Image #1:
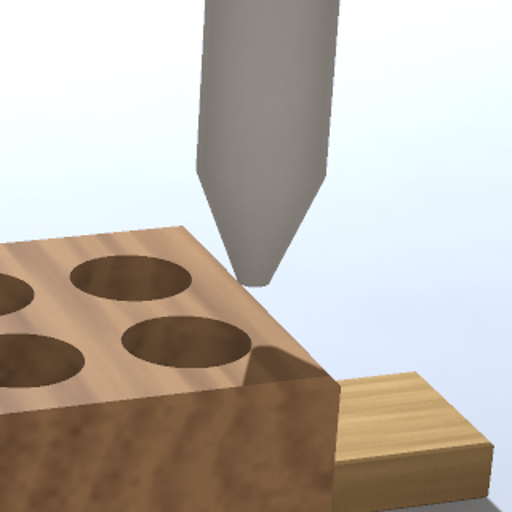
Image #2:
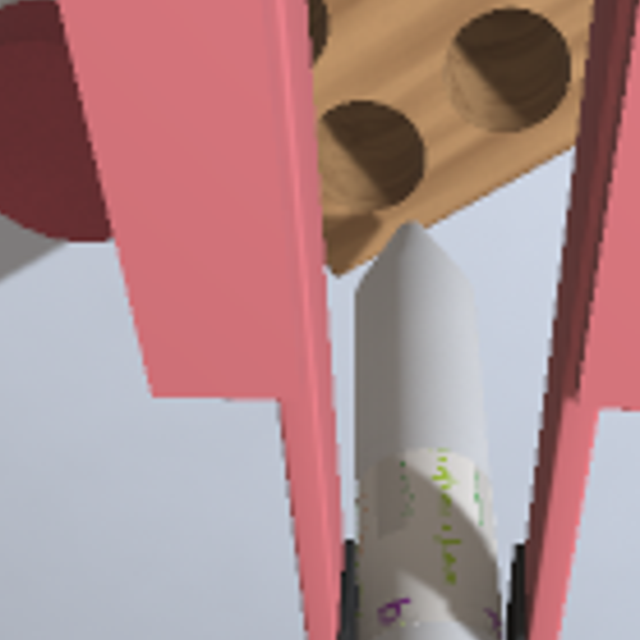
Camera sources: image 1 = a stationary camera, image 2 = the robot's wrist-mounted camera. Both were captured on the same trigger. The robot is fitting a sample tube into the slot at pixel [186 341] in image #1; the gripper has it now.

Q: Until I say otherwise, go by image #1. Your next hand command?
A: Tilt the sample tube's tail end 2° closer to the camera, pivoting on its leading end. Move the sample tube 10.2 mm left and 5.9 mm closer to the camera. Then push it straight in.
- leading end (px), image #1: [253, 281]
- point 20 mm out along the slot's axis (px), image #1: [191, 224]
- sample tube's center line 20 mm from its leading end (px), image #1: [261, 161]
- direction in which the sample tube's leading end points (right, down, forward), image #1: [-0.02, 0.90, 0.43]
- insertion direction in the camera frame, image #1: [0.00, 0.89, 0.46]
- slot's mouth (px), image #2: [365, 158]
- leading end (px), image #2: [410, 233]
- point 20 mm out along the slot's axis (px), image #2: [362, 232]
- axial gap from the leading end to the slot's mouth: 8.4 mm
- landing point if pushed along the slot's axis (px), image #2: [411, 203]
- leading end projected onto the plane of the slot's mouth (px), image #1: [250, 329]
